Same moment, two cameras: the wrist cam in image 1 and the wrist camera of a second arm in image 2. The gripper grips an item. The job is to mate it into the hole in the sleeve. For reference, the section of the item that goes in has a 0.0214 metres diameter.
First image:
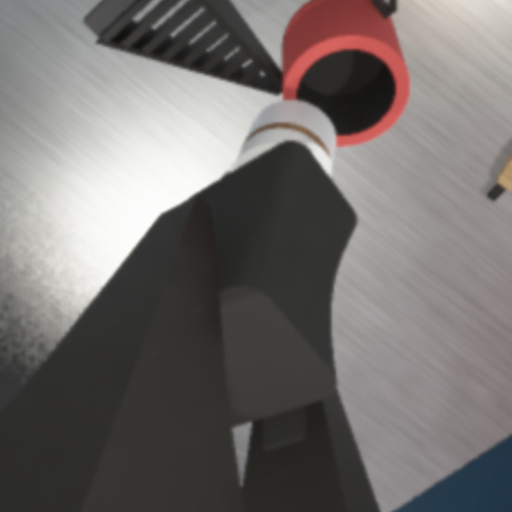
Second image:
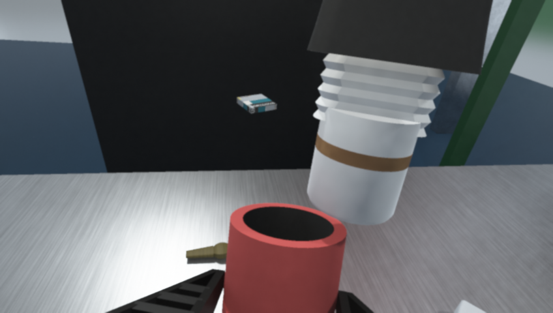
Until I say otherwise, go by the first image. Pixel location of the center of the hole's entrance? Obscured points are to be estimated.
(345, 94)
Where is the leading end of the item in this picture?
(292, 139)
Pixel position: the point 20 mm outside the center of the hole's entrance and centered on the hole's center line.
(352, 142)
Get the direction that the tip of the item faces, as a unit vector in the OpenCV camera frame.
[0.23, -0.59, 0.78]
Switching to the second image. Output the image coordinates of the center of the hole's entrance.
(288, 221)
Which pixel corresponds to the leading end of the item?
(348, 201)
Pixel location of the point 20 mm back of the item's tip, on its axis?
(367, 124)
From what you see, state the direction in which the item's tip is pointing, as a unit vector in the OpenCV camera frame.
[-0.13, 0.93, 0.34]
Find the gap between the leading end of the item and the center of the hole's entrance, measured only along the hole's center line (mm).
8
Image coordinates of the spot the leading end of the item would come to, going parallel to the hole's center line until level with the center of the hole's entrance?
(344, 233)
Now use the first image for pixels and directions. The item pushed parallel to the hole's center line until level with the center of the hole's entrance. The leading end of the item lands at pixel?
(292, 120)
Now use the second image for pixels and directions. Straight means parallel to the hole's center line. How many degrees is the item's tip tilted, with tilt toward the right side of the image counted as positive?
-3.5°
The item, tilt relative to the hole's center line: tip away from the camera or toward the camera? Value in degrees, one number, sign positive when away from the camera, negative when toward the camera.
12.0
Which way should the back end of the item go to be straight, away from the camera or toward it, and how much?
Away from the camera, 12.0 degrees.
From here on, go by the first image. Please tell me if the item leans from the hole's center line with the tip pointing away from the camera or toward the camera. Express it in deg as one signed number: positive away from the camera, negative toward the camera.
8.9
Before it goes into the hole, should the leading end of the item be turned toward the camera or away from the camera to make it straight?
toward
